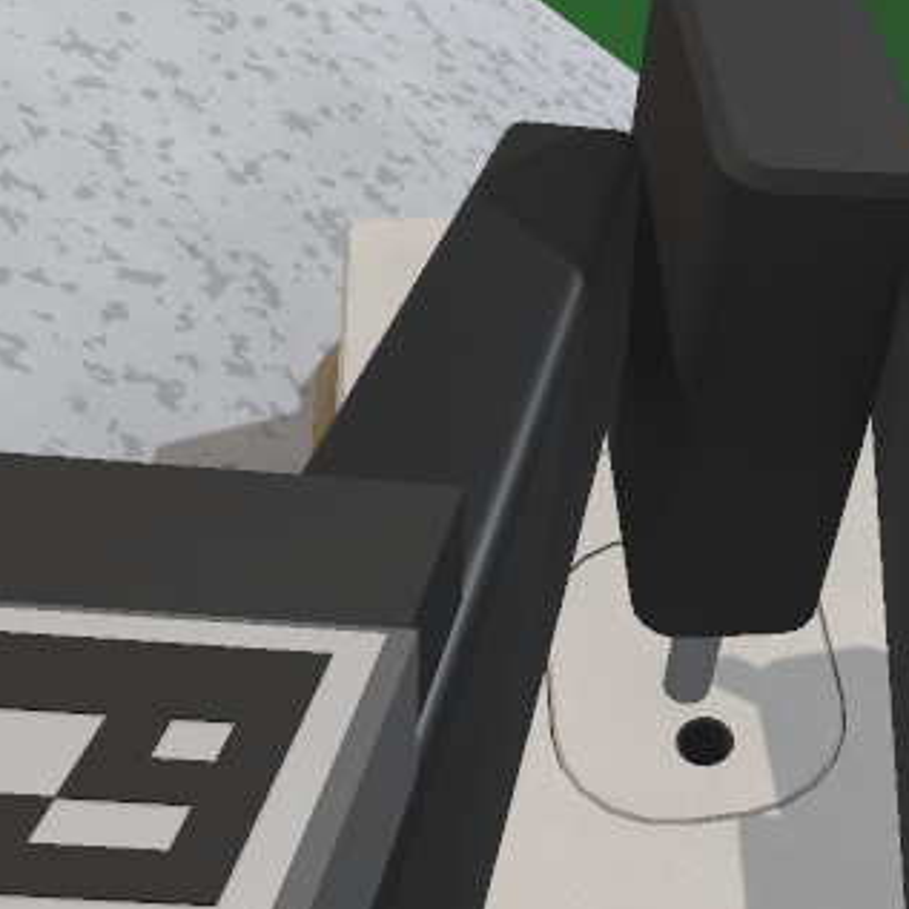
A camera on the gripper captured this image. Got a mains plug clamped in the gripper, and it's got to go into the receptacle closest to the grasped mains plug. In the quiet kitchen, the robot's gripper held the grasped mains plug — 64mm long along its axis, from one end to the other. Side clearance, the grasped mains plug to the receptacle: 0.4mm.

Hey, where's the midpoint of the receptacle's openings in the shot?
(692, 665)

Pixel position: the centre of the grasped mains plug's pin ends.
(672, 608)

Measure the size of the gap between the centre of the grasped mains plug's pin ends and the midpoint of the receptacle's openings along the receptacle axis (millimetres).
14.7

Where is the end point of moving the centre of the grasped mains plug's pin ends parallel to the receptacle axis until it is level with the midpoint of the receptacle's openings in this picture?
(666, 703)

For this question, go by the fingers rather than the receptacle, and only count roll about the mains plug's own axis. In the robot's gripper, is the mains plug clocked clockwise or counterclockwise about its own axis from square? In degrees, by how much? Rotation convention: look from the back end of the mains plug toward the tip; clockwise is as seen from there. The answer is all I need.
13.0° counterclockwise

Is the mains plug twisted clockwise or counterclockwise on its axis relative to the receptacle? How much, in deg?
0.6° counterclockwise

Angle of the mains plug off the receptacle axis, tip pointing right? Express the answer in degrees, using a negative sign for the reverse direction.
-5.6

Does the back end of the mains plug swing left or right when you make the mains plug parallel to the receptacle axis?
Left

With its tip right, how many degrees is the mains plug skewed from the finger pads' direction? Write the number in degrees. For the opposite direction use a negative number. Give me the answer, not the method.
-5.5

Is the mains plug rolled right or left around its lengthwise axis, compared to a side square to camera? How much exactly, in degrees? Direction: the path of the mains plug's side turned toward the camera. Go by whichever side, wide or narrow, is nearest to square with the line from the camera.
16.6° right

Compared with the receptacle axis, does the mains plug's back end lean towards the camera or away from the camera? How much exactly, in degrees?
0.9° away

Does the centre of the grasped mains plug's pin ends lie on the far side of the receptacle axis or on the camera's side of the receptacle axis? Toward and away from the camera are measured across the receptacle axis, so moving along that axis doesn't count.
Camera's side
